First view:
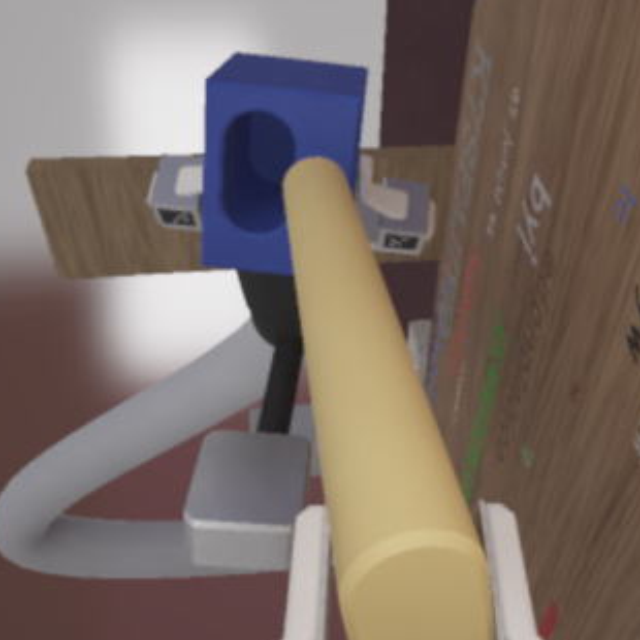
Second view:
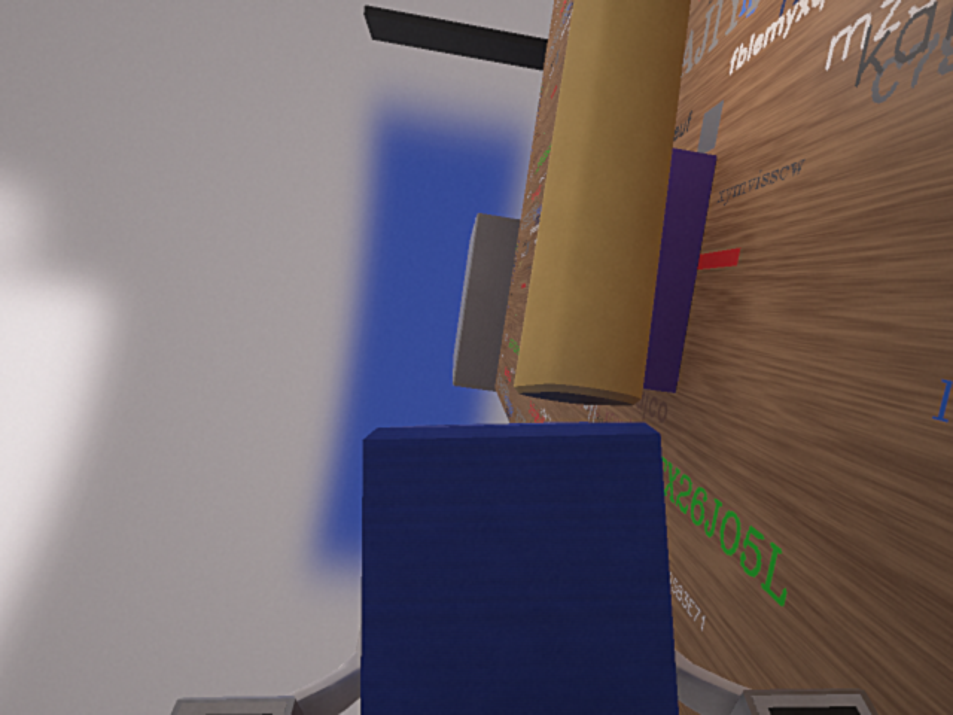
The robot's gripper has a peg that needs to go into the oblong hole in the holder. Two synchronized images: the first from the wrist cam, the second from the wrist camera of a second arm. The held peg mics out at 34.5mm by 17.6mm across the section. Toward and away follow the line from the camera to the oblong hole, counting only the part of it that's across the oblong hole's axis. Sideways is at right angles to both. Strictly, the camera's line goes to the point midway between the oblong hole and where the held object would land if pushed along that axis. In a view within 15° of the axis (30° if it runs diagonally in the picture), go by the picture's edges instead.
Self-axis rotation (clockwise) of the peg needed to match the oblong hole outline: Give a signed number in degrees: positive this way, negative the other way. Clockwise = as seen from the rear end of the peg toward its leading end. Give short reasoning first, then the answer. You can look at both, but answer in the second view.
Across its leading end, its midline runs from [533, 392] to [605, 405]
Matched to the oblong hole, that would run from [531, 392] to [609, 405]
So it's rolled about 15° counterclockwise
So: 15
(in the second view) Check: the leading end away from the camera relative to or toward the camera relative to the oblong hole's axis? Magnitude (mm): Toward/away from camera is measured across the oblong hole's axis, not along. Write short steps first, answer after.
The second view: leading end at [570, 399], oblong hole at [475, 424]
The first view: leading end at [320, 213], oblong hole at [257, 176]
Let g be the gap along the axis, d the offset away from the second view's camera, and s the offset to the right in the second view
s ≈ 19.1 mm
In the second view it looks 4.6 mm out along the axis: 1.0 g + 0.01 d = 4.6
In the first view it looks 1.6 mm out along the axis: 0.38 g - 0.88 d - 0.29 s = 1.6
Solving: g = 4.7 mm, d = -6.1 mm
So: Toward, 6.1 mm
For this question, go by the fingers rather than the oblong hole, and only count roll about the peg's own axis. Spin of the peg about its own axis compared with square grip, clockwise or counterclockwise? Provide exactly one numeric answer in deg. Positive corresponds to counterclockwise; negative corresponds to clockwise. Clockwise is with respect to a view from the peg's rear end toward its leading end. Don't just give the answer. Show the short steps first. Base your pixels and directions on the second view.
Across its leading end, its midline runs from [533, 392] to [605, 405]
Square in the fingers, that would run from [532, 392] to [607, 405]
So it's rolled about 7° counterclockwise
So: 7
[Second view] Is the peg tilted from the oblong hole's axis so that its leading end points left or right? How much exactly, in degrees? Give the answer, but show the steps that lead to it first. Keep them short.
Leading end at [570, 399]
50 mm back along its center line: [604, 160]
If it were straight, that would be at [559, 157]
The difference has a component of 44.4 px right
At about 4.88 px/mm, that's 44.4 / 4.88 = 9.1 mm
Its rear end leans asin(9.1 / 50) = 10° that way, so its leading end points left
So: Left, 10 deg
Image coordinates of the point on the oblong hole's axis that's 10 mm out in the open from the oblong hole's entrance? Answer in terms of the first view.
[251, 188]
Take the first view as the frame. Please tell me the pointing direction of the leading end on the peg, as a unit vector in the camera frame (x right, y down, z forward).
[-0.17, -0.41, 0.89]
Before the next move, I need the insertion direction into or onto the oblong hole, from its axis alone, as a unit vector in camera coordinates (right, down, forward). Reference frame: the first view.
[0.01, -0.40, 0.92]
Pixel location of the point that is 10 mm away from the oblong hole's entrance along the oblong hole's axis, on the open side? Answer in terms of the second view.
[475, 376]
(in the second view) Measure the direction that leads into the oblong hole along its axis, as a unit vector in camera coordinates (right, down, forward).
[0.02, 0.99, -0.13]
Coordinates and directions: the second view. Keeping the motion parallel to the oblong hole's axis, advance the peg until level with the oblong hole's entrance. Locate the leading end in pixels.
[571, 422]
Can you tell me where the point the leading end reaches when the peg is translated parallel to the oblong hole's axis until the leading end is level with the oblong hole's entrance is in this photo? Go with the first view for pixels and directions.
[321, 207]
